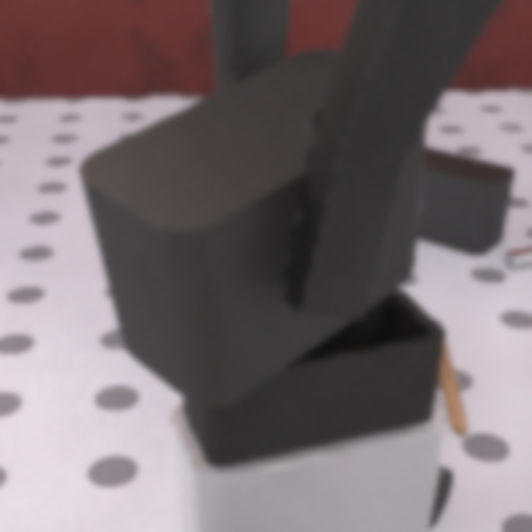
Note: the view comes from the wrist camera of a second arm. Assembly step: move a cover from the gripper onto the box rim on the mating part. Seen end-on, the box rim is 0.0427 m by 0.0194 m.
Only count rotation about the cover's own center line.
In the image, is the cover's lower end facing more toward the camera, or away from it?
Away

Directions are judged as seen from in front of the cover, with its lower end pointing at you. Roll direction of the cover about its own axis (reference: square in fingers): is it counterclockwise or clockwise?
Clockwise
